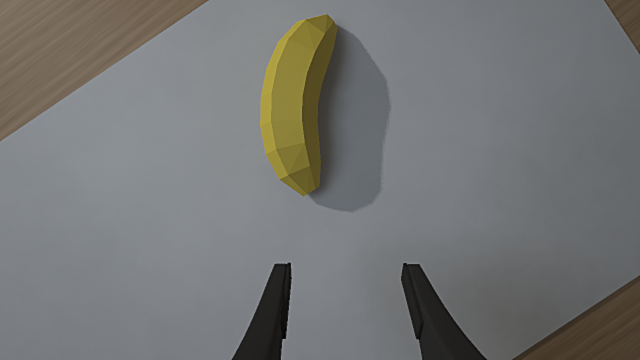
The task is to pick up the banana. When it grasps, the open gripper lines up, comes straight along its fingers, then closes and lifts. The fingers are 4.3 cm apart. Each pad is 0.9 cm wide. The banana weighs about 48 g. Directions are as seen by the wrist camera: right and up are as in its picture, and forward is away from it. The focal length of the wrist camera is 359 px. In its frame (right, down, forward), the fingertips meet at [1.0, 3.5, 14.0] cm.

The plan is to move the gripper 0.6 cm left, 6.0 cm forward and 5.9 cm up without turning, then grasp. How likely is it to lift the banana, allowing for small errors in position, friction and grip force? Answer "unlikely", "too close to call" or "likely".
unlikely

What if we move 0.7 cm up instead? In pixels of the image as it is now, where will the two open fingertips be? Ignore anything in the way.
[290, 252] and [400, 253]

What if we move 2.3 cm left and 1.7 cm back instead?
[220, 282] and [346, 282]

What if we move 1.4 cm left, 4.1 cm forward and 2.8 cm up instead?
[270, 193] and [355, 193]

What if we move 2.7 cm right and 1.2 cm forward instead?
[358, 263] and [460, 263]

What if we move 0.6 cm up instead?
[291, 254] and [401, 254]

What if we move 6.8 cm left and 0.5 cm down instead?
[118, 281] and [228, 282]

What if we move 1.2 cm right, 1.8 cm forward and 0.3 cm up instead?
[323, 253] and [420, 253]
